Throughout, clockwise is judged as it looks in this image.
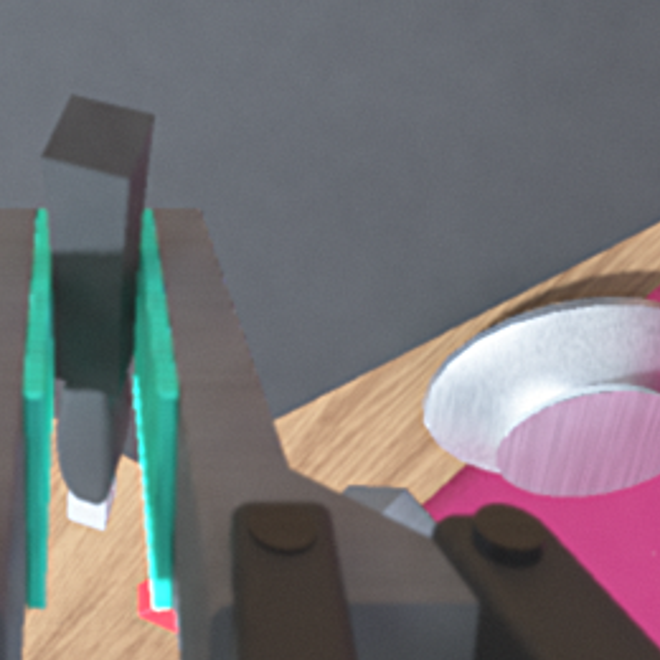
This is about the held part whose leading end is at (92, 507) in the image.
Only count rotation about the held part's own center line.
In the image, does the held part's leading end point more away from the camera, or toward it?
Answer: away
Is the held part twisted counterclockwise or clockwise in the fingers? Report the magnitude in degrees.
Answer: 19 degrees clockwise
